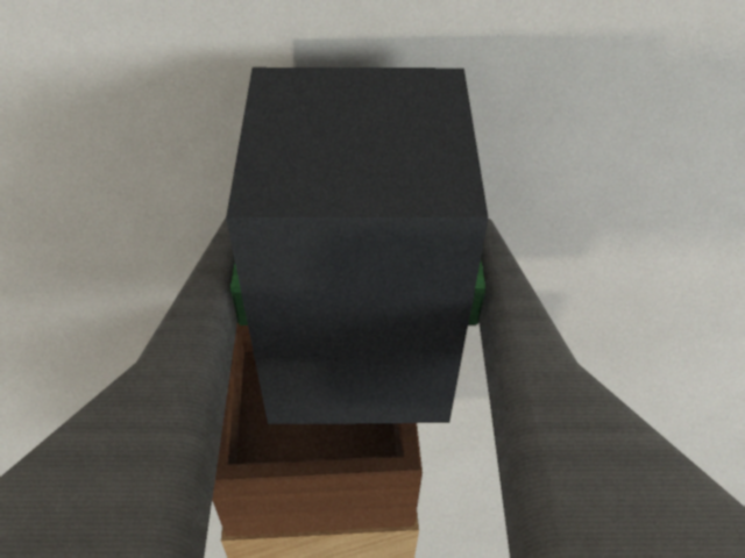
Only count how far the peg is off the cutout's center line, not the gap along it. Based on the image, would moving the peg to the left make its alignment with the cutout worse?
No
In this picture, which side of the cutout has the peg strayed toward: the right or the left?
It has strayed toward the right.
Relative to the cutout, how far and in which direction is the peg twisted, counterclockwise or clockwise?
It's twisted 3° clockwise.
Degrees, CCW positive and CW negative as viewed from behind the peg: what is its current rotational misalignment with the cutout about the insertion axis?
-3°
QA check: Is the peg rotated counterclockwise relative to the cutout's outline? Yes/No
No
